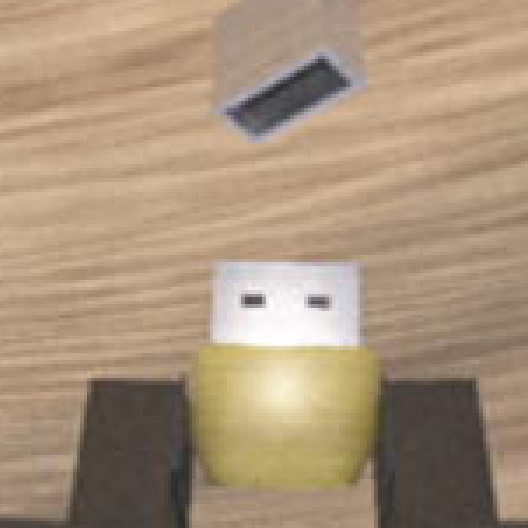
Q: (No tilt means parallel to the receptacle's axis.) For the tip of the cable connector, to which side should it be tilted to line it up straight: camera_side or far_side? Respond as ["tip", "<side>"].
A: ["tip", "far_side"]
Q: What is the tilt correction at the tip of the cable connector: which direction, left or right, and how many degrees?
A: Left, 3°
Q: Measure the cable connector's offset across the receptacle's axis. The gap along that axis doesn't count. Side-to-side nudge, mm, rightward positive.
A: 1.0 mm
